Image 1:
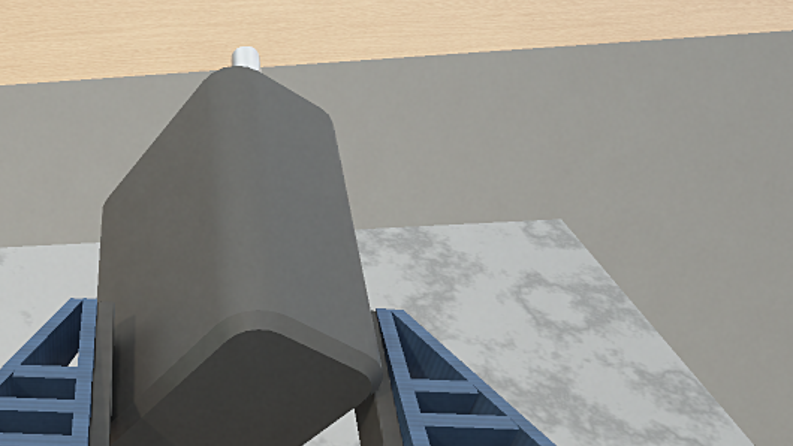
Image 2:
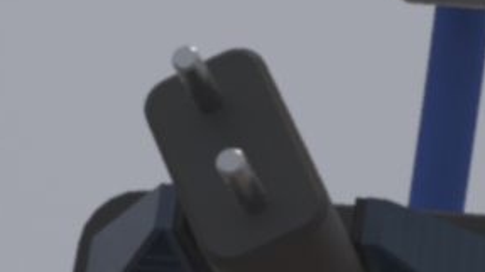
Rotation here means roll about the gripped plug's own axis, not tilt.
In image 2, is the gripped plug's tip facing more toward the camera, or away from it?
Toward
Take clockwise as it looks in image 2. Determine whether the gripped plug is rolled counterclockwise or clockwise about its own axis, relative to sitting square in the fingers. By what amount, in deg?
31 deg counterclockwise
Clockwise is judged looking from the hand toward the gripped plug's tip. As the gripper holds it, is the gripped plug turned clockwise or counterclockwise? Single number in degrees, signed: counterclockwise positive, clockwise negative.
-31
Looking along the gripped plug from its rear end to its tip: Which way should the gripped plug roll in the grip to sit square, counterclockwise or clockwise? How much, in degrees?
31 deg counterclockwise
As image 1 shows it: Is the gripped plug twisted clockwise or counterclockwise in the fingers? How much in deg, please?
31 deg clockwise
